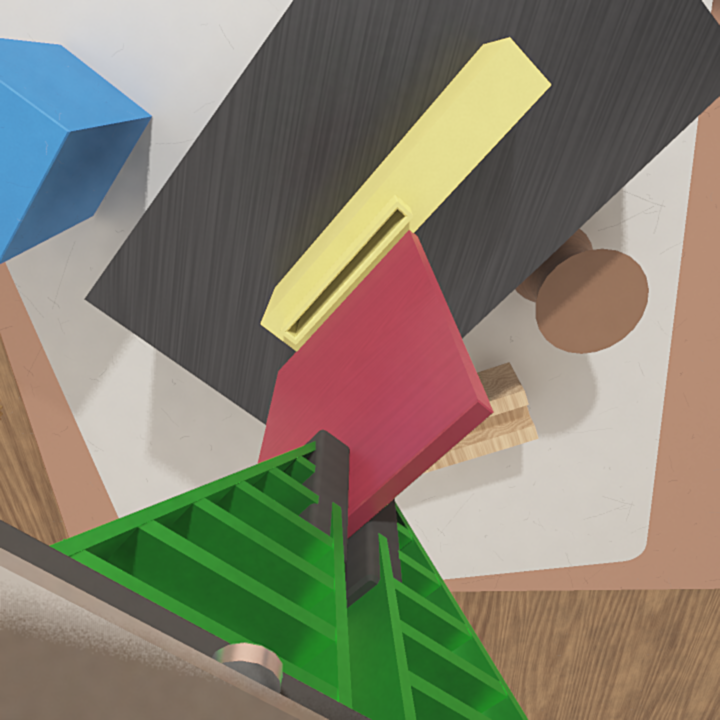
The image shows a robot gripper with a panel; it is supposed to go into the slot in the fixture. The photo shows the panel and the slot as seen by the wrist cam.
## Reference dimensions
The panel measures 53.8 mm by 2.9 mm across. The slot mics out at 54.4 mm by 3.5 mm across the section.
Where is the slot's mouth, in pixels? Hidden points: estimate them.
(343, 277)
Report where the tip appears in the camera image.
(344, 307)
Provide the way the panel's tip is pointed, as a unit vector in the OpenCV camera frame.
[-0.02, -0.46, 0.89]
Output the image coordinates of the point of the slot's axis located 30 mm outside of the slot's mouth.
(340, 312)
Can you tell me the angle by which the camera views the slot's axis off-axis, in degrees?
19
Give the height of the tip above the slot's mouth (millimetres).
31.0
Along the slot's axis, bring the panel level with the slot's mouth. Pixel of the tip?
(346, 271)
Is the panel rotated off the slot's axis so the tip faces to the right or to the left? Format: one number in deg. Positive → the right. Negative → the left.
-1
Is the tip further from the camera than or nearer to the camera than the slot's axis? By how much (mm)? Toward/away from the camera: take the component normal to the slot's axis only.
1.9 mm nearer
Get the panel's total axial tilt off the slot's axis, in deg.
1
